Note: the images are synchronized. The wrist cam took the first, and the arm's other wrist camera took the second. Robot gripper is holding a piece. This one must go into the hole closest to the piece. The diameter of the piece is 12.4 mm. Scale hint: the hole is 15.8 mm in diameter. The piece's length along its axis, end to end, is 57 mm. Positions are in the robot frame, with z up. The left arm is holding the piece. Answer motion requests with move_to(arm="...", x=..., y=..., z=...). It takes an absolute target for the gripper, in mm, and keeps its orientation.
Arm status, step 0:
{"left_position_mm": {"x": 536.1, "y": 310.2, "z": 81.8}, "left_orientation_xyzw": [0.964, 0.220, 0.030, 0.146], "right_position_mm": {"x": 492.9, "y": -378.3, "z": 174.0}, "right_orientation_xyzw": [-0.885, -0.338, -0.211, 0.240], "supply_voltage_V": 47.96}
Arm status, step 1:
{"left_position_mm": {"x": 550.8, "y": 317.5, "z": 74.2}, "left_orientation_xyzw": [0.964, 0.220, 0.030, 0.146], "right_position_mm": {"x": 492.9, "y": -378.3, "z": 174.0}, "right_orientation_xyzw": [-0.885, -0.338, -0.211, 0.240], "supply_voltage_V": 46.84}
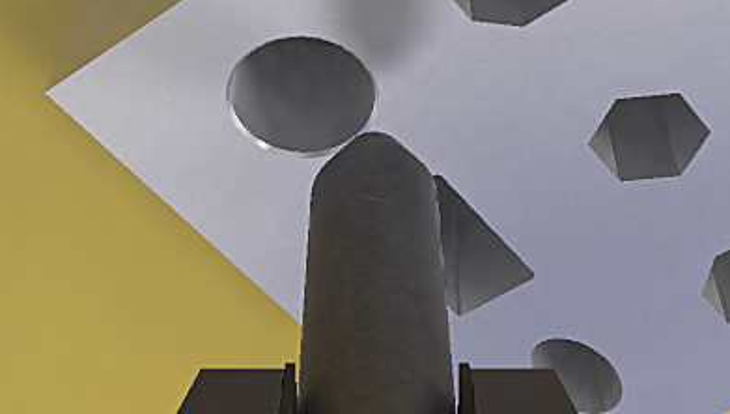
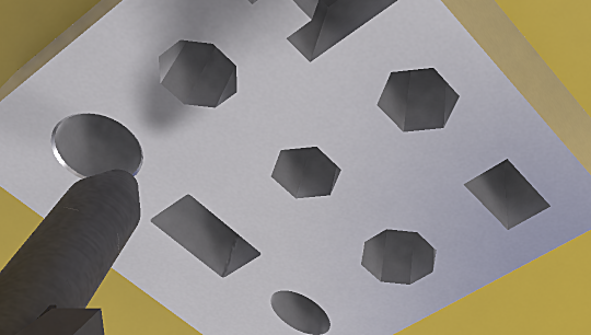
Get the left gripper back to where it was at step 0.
move_to(arm="left", x=536.1, y=310.2, z=81.8)
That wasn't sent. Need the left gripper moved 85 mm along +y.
move_to(arm="left", x=550.8, y=402.5, z=74.2)
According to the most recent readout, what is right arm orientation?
[-0.885, -0.338, -0.211, 0.240]
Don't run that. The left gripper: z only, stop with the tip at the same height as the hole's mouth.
move_to(arm="left", x=550.8, y=317.5, z=64.5)
